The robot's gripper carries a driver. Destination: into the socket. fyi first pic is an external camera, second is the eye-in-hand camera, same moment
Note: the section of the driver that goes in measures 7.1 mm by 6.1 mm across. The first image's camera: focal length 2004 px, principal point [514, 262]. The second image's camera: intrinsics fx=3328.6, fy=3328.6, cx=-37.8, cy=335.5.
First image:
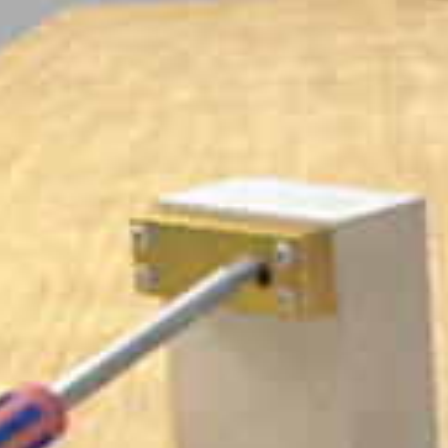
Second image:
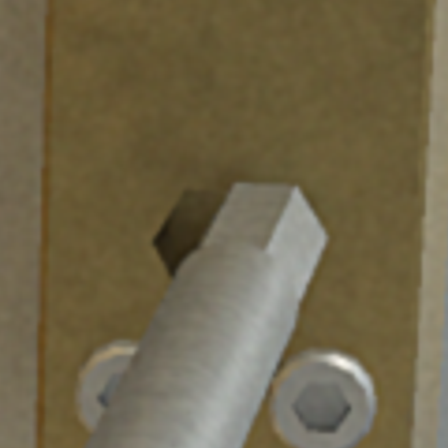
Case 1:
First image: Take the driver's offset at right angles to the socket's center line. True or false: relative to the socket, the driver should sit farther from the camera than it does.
False
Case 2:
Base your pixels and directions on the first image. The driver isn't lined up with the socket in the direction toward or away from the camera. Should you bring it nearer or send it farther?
Nearer
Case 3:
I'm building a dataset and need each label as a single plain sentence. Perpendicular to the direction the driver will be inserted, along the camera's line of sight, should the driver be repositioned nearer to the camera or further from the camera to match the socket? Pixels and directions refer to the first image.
It should be repositioned nearer to the camera.
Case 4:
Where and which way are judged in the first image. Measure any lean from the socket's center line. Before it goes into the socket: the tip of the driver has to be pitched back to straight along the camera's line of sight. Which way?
Toward the lens
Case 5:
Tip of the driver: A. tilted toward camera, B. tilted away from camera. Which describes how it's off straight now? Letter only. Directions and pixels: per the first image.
B
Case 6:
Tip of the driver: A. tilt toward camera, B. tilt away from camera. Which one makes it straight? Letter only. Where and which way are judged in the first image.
A
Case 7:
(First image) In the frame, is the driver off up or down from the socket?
up
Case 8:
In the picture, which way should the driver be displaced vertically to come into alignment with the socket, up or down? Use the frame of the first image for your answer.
Down
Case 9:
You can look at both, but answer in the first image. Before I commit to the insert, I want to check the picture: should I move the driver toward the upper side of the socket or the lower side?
Move it toward the lower side in the picture.
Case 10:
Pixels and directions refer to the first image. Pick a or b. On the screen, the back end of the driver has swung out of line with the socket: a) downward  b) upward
a
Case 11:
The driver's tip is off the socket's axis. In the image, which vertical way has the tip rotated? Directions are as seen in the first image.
Up
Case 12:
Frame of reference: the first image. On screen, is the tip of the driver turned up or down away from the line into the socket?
up
